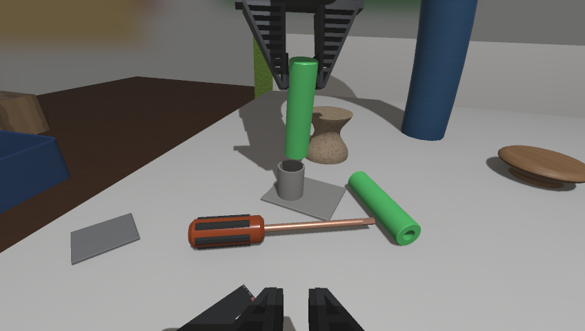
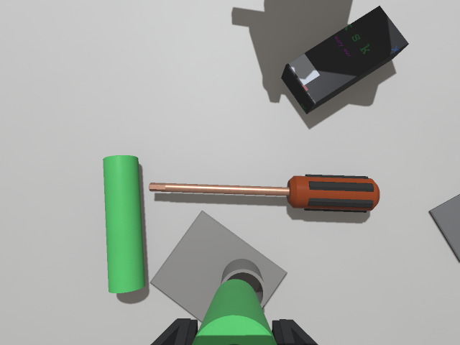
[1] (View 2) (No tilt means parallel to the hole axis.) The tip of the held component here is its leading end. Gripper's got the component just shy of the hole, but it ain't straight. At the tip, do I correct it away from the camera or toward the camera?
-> Toward
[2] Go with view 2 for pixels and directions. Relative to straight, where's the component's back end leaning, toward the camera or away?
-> It's leaning toward the camera.
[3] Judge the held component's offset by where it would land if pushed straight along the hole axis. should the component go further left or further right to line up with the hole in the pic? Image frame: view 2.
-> further right
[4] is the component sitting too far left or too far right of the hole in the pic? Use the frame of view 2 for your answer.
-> too far left
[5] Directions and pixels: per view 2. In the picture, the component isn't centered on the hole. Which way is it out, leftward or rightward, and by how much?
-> Leftward, 3.8 mm
